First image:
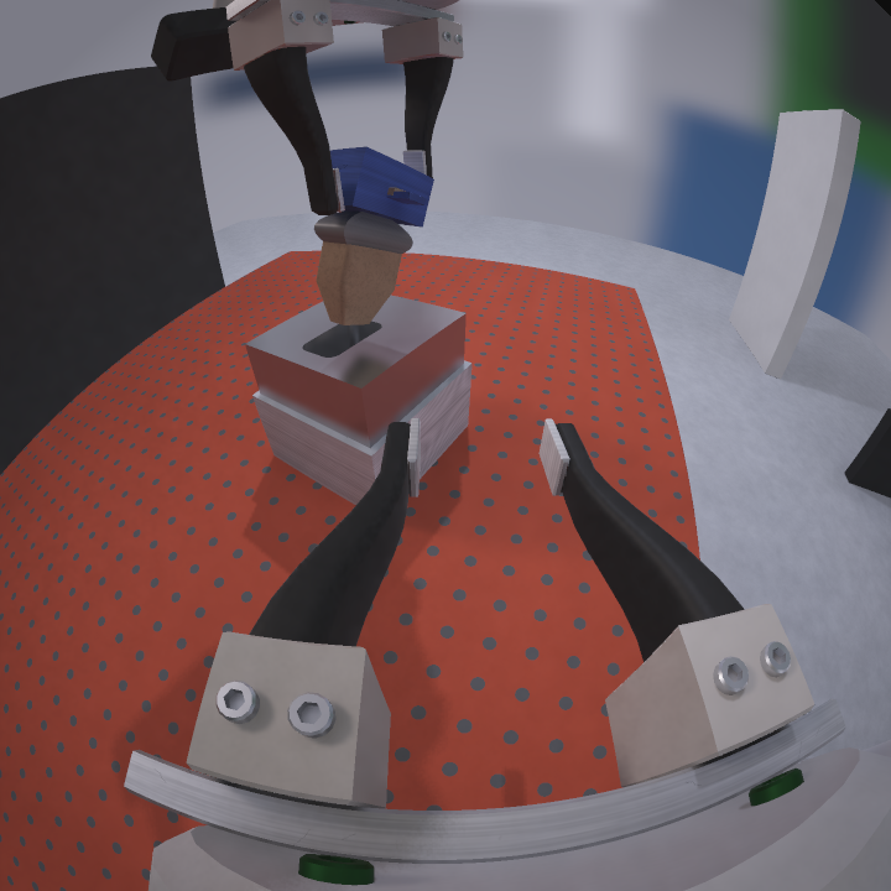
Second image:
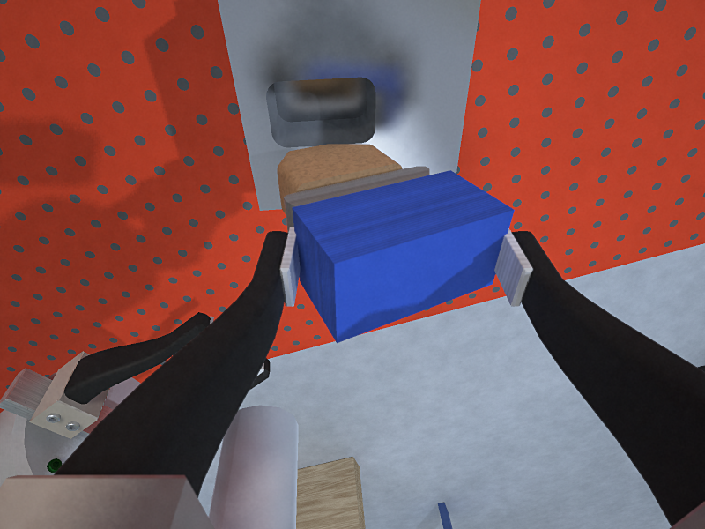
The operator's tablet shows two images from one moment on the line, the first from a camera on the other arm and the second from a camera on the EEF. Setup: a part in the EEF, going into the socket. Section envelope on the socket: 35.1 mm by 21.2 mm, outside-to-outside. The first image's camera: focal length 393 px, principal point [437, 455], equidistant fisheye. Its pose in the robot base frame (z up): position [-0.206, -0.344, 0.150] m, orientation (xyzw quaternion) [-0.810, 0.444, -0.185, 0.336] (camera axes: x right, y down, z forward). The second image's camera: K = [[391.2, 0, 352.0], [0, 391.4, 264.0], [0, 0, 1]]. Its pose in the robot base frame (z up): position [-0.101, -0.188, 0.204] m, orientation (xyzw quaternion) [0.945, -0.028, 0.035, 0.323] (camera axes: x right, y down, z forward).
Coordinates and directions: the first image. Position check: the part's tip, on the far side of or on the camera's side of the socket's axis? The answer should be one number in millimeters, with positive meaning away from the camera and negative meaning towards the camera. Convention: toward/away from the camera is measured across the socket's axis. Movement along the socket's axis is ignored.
-12
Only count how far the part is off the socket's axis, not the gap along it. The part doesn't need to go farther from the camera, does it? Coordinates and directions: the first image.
Yes, it does.
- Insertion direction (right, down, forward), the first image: [0.00, 0.71, 0.71]
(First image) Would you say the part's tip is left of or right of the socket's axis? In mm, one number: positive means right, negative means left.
4
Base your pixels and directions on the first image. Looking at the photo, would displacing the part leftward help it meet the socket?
Yes
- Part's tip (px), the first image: [350, 322]
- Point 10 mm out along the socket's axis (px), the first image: [340, 315]
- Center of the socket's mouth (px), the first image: [343, 335]
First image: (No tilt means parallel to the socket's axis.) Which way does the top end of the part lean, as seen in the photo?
Right
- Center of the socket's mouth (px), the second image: [322, 114]
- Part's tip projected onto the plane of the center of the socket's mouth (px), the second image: [310, 147]
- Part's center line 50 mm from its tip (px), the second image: [389, 238]
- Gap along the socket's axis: 11 mm
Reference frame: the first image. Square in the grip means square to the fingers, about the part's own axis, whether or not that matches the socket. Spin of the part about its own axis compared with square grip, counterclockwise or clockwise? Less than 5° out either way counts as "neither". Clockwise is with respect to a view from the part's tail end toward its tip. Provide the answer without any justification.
neither
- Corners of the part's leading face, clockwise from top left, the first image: [328, 320], [355, 319], [370, 324], [343, 325]
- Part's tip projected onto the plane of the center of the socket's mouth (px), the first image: [353, 346]
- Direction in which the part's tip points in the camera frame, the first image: [-0.22, 0.87, 0.44]
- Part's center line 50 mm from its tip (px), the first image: [374, 199]
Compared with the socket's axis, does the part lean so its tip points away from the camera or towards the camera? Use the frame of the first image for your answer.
Towards
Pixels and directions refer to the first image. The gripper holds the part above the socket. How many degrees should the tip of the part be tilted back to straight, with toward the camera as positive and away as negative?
-14°
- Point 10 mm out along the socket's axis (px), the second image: [323, 123]
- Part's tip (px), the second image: [310, 160]
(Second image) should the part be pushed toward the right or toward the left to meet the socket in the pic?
toward the right
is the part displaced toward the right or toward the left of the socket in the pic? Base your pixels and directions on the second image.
toward the left
